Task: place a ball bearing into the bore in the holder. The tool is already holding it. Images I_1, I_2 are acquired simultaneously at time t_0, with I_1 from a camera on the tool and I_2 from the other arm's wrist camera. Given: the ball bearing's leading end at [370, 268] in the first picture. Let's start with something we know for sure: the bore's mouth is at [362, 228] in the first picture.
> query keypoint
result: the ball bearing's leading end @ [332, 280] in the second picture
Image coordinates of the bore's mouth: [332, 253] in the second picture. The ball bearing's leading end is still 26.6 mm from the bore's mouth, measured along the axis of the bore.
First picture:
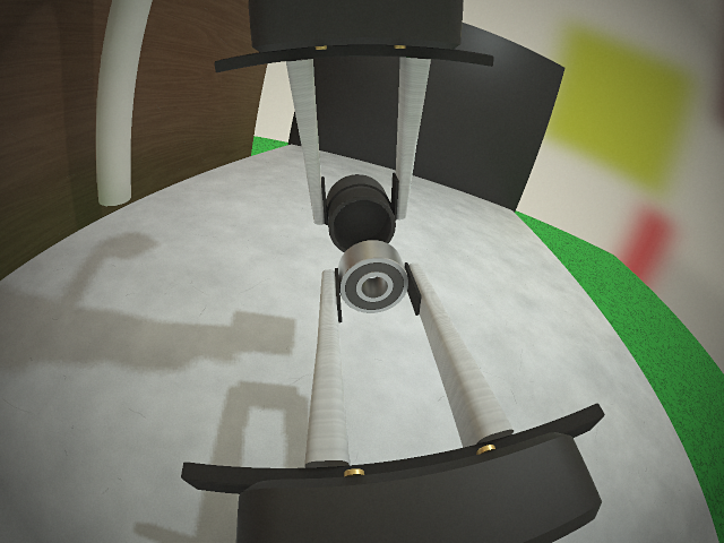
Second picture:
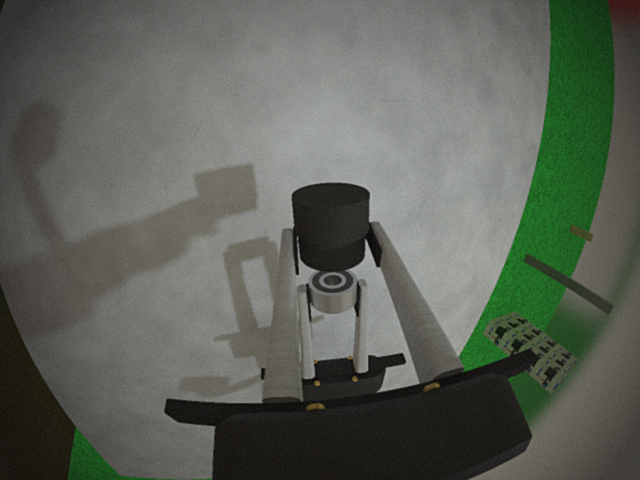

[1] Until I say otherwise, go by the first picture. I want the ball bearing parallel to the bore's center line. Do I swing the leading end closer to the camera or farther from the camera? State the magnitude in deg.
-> 0°
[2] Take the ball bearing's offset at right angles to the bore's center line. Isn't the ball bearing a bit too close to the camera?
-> No
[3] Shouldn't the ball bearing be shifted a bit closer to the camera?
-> Yes
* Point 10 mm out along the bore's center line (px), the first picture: [364, 236]
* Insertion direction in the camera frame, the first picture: [-0.10, -0.56, 0.82]
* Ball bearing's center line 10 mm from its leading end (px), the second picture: [332, 291]
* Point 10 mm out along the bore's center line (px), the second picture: [332, 267]
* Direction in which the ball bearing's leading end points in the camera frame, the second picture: [-0.04, -0.88, -0.46]
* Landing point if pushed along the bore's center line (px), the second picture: [331, 245]
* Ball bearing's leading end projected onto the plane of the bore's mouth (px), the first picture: [364, 243]
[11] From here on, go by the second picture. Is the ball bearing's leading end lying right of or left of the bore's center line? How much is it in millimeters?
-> 0.2 mm left
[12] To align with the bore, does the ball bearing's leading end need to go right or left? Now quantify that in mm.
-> 0.2 mm right
